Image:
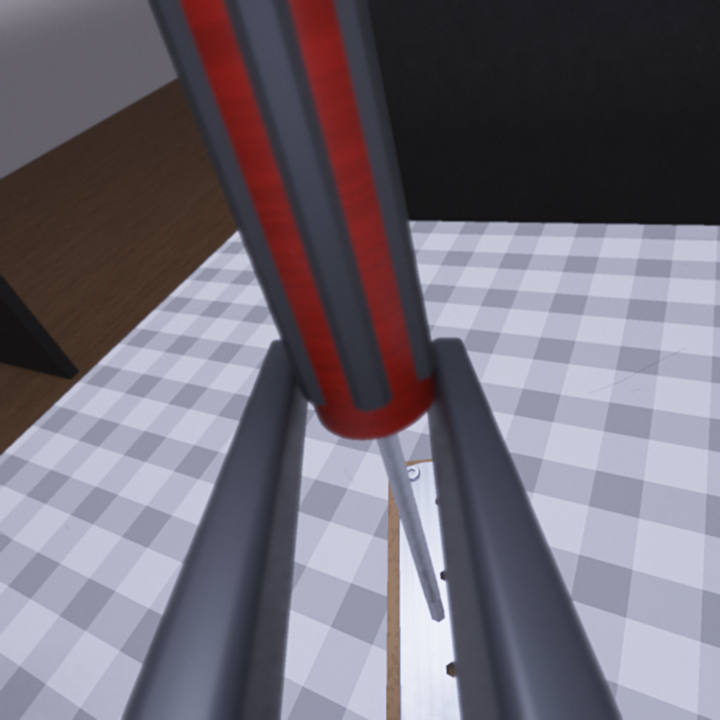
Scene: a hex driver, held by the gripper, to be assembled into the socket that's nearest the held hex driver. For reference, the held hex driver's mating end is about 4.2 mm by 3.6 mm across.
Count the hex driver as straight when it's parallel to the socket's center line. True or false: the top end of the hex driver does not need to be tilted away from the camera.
True

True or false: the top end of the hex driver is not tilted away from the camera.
False

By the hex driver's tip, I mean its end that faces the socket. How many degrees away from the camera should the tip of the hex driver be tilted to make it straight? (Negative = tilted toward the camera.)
5.2°

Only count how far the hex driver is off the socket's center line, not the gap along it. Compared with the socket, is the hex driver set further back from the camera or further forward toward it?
Further back
